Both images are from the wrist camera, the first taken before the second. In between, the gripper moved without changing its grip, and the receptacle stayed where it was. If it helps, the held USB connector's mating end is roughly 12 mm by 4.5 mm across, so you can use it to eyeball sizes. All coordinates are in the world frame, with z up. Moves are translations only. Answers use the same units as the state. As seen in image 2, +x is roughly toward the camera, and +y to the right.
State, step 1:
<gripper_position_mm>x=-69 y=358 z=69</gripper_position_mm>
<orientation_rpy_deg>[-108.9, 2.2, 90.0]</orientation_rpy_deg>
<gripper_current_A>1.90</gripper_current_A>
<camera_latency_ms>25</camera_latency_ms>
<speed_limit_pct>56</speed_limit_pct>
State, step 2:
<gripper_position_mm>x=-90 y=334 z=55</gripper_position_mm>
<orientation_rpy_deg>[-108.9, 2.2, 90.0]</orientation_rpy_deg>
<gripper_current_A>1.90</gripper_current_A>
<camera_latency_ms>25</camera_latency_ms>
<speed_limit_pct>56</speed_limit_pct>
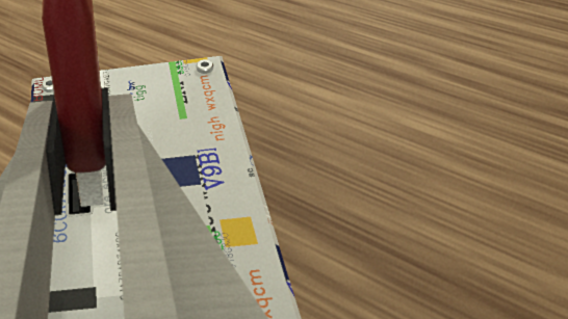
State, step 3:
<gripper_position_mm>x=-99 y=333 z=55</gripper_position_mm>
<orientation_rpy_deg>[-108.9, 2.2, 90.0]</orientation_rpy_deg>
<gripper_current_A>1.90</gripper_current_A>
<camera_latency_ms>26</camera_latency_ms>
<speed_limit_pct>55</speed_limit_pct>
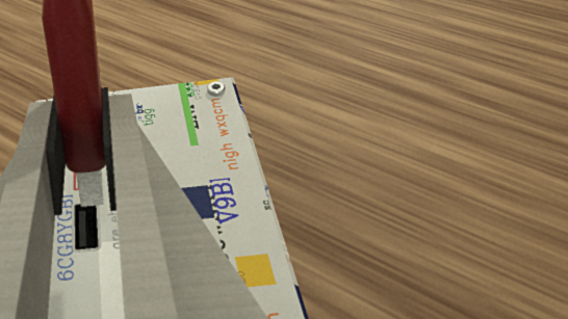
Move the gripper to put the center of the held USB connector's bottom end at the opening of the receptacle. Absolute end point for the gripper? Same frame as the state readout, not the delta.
x=-100 y=330 z=41

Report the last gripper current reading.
1.90 A

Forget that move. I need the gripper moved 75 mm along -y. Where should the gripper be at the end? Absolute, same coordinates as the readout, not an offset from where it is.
x=-99 y=258 z=55

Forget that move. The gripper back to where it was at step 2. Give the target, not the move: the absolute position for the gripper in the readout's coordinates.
x=-90 y=334 z=55
